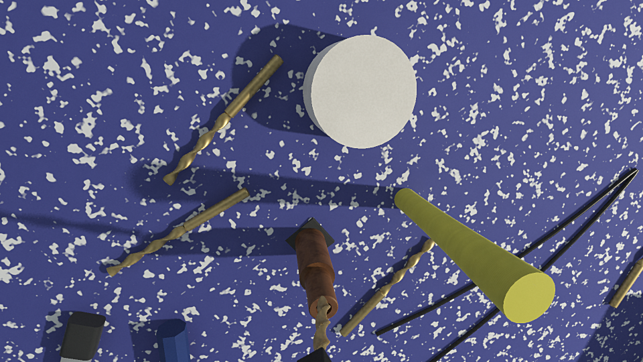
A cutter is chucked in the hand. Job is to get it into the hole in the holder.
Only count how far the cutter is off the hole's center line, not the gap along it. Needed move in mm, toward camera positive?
-5 mm
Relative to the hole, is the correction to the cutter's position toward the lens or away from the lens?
Away from the lens
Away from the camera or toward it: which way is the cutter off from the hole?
toward
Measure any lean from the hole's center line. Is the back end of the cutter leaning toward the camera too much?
Yes
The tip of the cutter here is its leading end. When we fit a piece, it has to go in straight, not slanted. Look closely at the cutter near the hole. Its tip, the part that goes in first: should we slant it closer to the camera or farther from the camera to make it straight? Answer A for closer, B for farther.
A
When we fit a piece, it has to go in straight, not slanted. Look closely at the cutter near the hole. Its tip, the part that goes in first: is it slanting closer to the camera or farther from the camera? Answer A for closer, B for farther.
B
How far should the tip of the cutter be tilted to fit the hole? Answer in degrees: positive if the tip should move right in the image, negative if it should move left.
-6°
